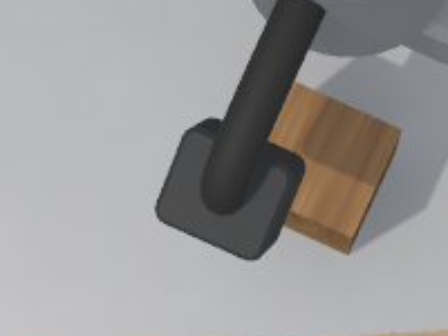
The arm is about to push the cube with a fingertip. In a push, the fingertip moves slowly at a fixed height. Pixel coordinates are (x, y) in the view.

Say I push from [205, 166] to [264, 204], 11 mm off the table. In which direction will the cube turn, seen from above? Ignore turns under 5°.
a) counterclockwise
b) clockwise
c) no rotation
a

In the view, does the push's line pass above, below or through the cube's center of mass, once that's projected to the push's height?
Below it

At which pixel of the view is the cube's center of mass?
[321, 170]

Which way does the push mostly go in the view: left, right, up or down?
right
